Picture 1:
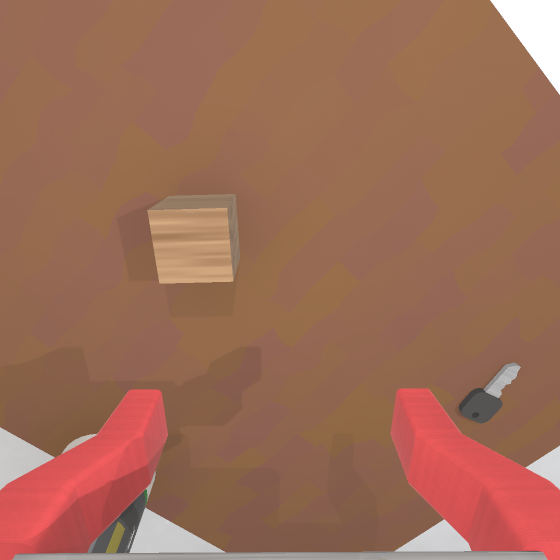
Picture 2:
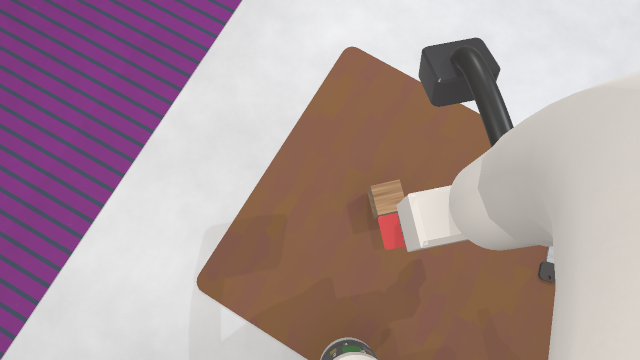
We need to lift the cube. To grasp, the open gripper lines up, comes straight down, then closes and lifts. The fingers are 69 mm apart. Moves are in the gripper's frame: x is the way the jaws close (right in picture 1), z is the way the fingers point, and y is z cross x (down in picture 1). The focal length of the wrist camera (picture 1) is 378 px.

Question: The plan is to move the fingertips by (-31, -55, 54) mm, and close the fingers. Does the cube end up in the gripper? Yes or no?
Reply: Yes
